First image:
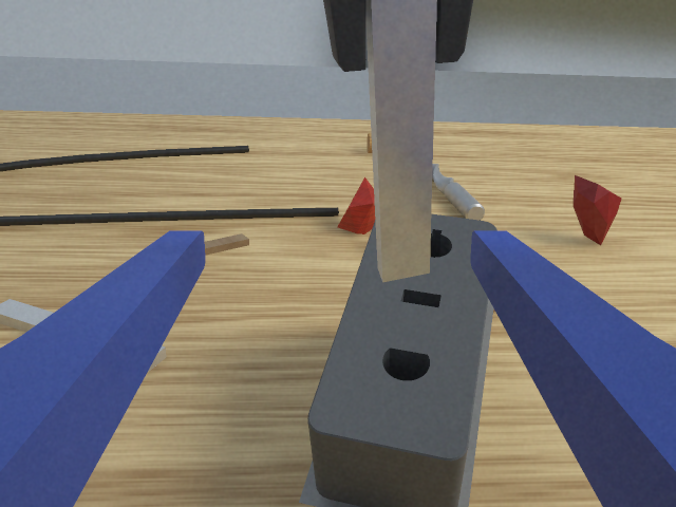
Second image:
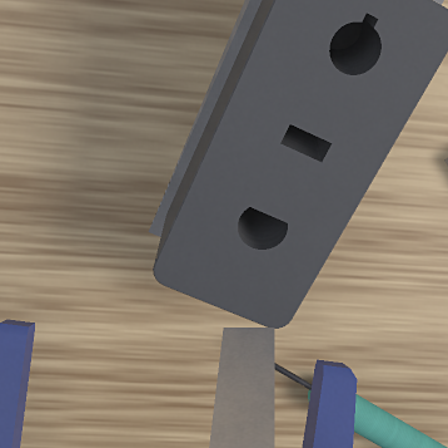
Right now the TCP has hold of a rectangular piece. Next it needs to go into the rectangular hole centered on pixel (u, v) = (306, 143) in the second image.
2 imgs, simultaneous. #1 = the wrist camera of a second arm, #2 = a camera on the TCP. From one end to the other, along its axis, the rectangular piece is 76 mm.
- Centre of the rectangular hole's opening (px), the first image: (421,298)
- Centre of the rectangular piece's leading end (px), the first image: (403,270)
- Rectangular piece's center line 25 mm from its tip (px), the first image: (402,176)
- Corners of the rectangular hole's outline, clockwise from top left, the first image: (404,289), (441,295), (438,307), (400,301)
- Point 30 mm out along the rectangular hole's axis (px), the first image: (426,217)
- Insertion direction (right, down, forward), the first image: [0.04, 0.73, 0.68]
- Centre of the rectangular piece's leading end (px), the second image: (249,336)
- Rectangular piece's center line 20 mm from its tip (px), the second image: (245,398)
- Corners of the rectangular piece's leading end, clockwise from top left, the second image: (223,327), (274,327), (274,346), (224,345)
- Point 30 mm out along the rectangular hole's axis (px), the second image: (317,190)
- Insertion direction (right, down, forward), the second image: [0.02, -0.47, 0.88]
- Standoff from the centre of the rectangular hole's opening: 0.0399 m
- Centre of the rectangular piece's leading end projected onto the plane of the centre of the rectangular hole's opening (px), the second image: (248,249)
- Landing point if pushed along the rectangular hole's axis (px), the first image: (399,382)
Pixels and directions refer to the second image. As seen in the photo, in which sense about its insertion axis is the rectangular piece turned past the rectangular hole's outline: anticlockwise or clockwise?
anticlockwise
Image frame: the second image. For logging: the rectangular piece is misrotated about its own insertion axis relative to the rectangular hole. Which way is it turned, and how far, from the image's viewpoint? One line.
counterclockwise 26 degrees
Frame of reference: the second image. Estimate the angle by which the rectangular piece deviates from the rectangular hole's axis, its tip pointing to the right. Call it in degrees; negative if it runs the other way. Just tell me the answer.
2
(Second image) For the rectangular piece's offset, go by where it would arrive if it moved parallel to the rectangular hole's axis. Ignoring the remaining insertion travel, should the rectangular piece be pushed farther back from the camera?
No.
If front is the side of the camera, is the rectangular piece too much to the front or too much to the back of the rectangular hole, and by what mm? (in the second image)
Too much to the back, 25.7 mm.
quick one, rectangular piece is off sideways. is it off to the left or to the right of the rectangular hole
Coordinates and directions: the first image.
to the left
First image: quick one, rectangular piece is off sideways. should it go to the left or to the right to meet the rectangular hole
to the right
